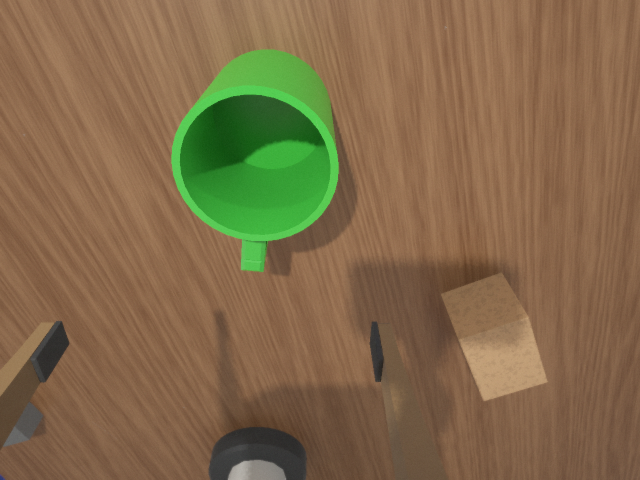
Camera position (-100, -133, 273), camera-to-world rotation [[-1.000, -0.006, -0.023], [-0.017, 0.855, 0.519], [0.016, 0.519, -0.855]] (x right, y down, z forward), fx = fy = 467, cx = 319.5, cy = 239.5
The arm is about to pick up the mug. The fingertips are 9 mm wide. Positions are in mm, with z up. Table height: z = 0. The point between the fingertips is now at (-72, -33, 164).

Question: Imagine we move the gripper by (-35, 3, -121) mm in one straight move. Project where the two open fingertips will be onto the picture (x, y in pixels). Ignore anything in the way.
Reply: (235, 181) and (410, 182)

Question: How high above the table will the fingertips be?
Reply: 42 mm

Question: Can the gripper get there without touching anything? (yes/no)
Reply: no

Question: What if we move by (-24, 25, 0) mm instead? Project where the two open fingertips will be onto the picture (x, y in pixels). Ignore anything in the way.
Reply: (158, 387) and (435, 387)

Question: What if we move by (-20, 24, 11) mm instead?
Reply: (134, 412) and (429, 412)
